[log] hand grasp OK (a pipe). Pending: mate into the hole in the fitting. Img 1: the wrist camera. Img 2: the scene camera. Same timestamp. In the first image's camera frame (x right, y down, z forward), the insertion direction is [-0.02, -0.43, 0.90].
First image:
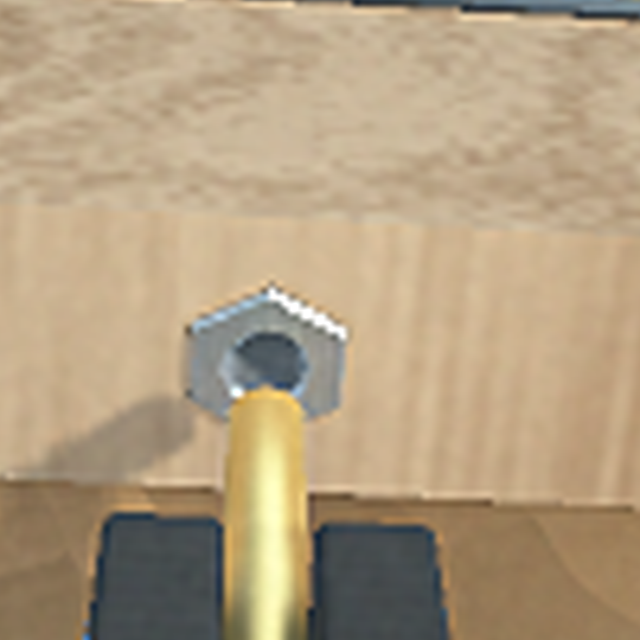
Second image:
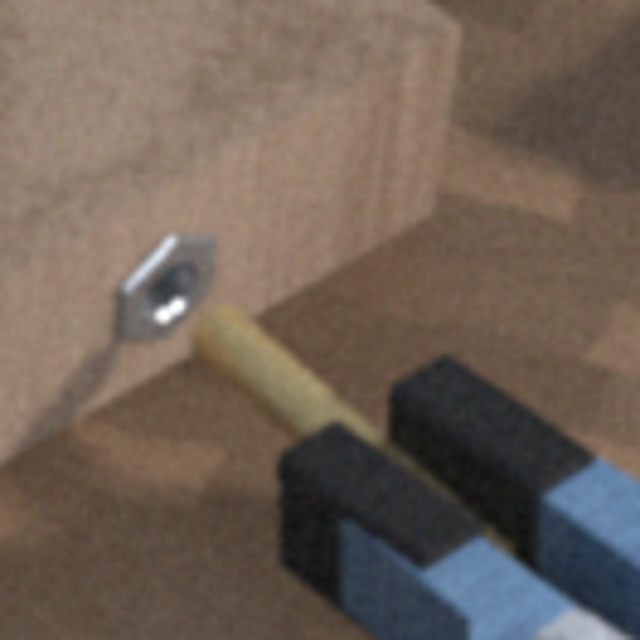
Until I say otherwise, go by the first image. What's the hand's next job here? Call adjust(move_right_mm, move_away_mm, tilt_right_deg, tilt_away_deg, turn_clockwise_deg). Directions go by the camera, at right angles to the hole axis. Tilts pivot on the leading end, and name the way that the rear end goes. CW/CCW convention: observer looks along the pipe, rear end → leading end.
adjust(0.0, -0.1, 0, 0, 0)
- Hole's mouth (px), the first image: [267, 369]
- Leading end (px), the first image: [265, 420]
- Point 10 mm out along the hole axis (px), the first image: [265, 435]
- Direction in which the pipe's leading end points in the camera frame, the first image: [-0.02, -0.43, 0.90]
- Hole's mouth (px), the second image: [170, 290]
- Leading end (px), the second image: [213, 329]
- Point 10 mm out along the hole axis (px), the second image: [227, 340]
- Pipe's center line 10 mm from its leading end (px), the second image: [271, 380]
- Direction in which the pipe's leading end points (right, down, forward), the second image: [-0.61, -0.61, 0.51]
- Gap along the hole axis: 7.7 mm
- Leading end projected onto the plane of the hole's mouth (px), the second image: [170, 291]
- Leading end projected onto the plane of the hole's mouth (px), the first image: [266, 370]
